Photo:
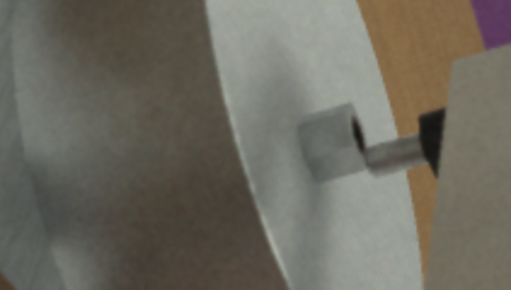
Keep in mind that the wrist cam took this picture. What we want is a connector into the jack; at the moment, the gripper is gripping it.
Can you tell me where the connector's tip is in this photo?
(367, 163)
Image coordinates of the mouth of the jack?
(358, 135)
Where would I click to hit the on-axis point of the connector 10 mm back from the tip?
(423, 147)
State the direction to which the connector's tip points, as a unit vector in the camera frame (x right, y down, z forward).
[-0.94, 0.30, 0.16]
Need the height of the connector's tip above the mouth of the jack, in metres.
0.0015
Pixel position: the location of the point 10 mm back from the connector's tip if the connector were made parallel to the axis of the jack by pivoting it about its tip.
(423, 147)
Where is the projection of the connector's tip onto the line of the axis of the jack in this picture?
(366, 133)
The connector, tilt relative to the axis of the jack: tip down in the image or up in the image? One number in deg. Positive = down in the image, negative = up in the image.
0
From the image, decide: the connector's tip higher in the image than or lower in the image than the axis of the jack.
lower
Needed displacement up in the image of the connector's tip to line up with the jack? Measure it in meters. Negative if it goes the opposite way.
0.0051
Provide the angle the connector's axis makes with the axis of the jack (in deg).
0
